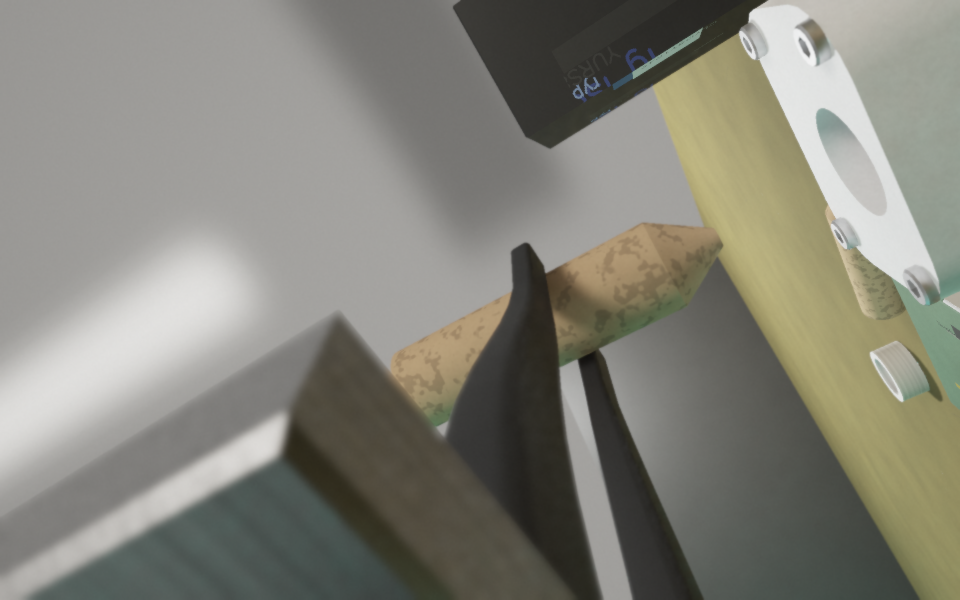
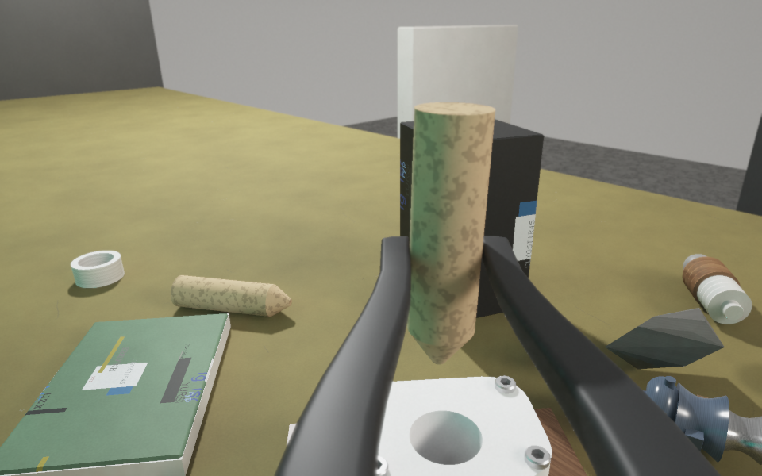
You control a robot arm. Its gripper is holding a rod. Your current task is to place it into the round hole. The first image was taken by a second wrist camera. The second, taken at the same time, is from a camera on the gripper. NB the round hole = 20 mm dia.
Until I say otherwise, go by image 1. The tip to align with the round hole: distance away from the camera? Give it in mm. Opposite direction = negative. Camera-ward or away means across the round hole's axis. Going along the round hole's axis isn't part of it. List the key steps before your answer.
Image 1: tip at (718, 236), round hole at (849, 162)
Image 2: tip at (438, 360), round hole at (445, 436)
Let g be the gap along the axis, d the offset away from image 1's camera, and s the offset downward in image 1
s ≈ 0.7 mm
In image 1 it looks 23.0 mm out along the axis: 0.97 g + 0.25 d = 23.0
In image 2 it looks -2.7 mm across the axis (right is positive): -0.55 d - 0.84 s = -2.7
Solving: g = 22.7 mm, d = 3.8 mm
Answer: -3.8

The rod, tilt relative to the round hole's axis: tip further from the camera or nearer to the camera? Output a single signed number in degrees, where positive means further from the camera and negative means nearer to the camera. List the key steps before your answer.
If it were straight, the rod would be seen about 86° from end-on
It's seen about 86° from end-on
Its rear end leans 86 - 86 = 0°
Answer: 0

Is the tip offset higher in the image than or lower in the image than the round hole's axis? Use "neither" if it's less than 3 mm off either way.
neither

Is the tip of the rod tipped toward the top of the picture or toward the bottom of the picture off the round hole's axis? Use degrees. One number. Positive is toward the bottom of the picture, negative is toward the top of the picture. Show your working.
Tip at (718, 236)
50 mm back along its center line: (478, 357)
If it were straight, that would be at (481, 362)
The difference has a component of 5.4 px toward the top of the picture
At about 5.08 px/mm, that's 5.4 / 5.08 = 1.1 mm
Its rear end leans asin(1.1 / 50) = 1° that way, so its tip points toward the bottom of the picture
Answer: 1
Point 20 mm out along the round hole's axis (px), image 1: (732, 224)
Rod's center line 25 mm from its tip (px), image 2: (444, 275)
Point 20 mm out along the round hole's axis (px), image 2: (448, 376)
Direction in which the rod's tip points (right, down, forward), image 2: [-0.01, 0.92, 0.38]
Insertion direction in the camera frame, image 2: [0.01, 0.92, 0.38]
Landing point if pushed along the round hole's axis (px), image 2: (436, 427)
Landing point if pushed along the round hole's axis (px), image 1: (846, 169)

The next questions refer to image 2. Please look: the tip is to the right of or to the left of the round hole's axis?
Left

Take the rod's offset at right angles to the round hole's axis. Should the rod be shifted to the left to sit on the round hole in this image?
No
